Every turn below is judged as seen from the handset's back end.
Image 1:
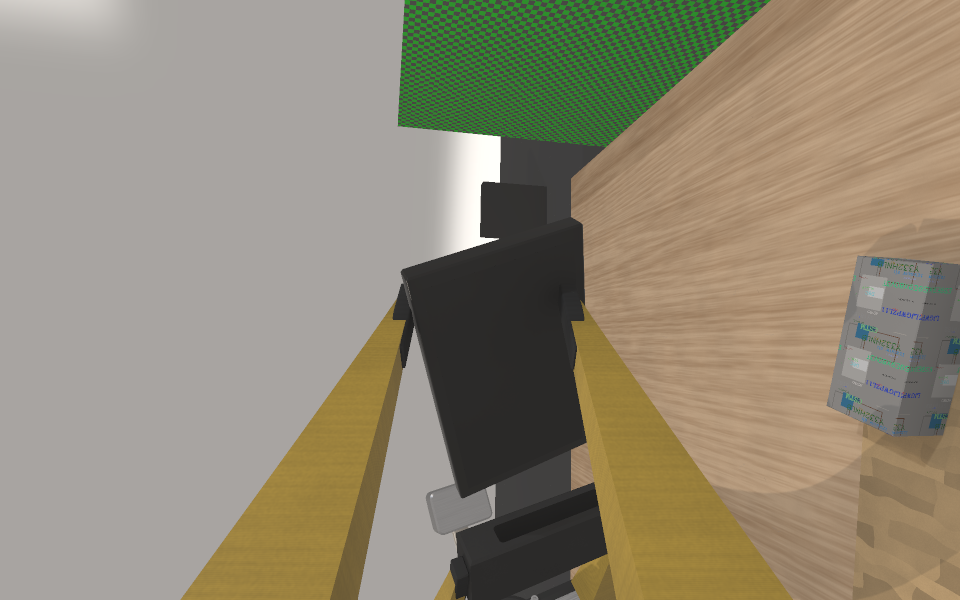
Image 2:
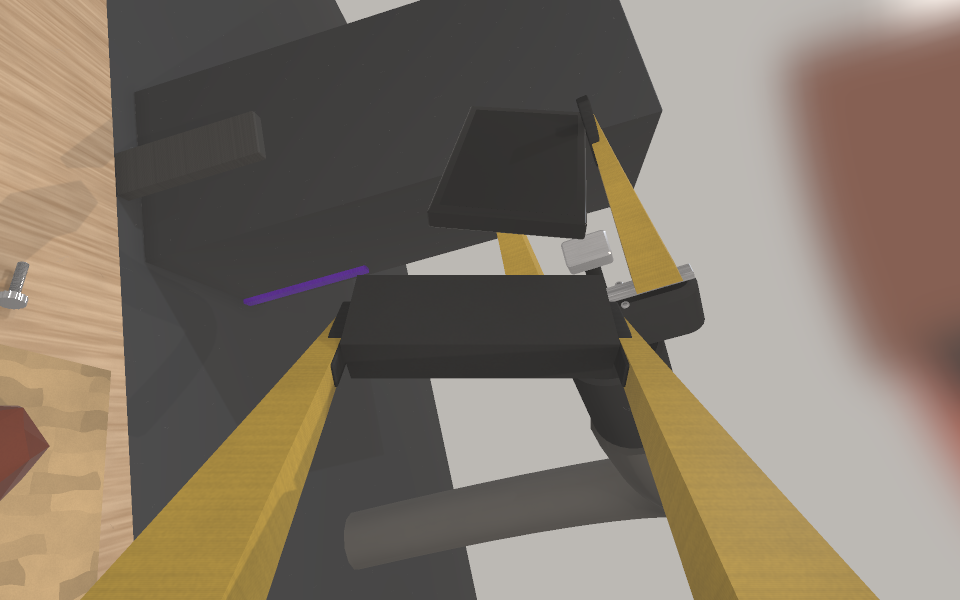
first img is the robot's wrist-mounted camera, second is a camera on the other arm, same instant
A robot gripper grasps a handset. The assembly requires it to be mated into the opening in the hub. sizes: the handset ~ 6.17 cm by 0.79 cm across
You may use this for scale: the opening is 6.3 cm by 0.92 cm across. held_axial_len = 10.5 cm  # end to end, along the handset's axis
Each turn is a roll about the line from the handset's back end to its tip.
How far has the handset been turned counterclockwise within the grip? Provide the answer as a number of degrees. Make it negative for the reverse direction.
24
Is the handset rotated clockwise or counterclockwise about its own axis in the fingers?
Counterclockwise
